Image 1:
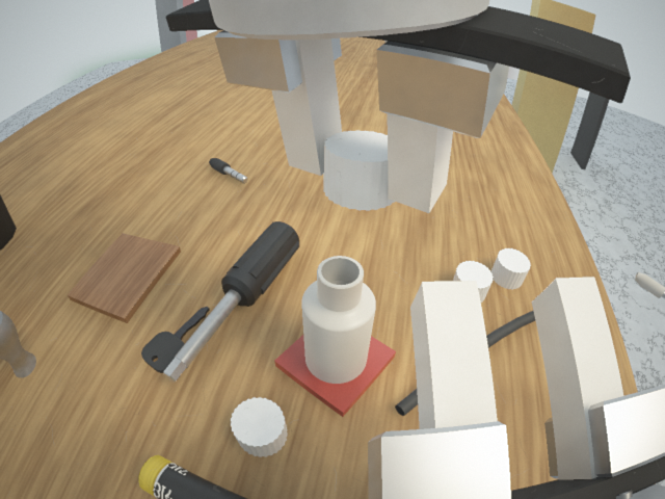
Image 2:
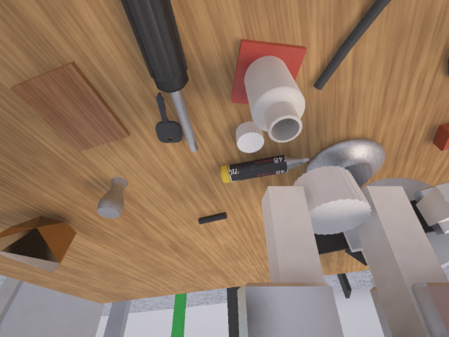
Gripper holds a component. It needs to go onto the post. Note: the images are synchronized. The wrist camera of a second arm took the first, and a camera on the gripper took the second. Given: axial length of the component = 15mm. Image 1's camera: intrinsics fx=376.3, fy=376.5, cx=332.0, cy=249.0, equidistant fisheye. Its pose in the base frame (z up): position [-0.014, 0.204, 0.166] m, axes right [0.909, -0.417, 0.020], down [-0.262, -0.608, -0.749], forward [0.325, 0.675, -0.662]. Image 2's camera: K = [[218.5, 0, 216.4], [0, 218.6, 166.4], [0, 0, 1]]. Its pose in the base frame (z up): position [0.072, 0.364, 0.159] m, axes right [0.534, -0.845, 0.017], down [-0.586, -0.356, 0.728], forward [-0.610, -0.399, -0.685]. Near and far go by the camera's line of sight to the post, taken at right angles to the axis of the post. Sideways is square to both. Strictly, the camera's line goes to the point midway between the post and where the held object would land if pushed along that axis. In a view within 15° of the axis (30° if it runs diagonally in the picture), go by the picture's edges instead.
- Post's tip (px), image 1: (340, 271)
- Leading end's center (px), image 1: (361, 190)
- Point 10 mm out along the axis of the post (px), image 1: (341, 251)
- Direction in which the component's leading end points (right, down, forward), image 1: [-0.03, 0.78, 0.63]
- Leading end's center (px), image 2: (320, 186)
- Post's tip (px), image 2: (285, 130)
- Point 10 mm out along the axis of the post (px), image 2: (289, 142)
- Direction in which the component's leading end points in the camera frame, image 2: [0.00, -0.70, 0.71]
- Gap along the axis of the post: 38 mm
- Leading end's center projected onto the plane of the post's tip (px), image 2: (296, 129)
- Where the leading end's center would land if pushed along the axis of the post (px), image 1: (354, 276)
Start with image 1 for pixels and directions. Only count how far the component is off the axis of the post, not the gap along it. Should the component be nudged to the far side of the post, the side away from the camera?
Yes
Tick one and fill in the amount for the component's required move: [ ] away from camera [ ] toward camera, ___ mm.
Away from camera, 2 mm
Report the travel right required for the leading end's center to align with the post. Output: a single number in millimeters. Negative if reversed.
-5
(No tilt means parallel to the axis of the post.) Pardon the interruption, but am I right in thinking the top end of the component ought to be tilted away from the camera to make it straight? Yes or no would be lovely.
No
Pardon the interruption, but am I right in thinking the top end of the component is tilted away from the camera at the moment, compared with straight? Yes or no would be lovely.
Yes
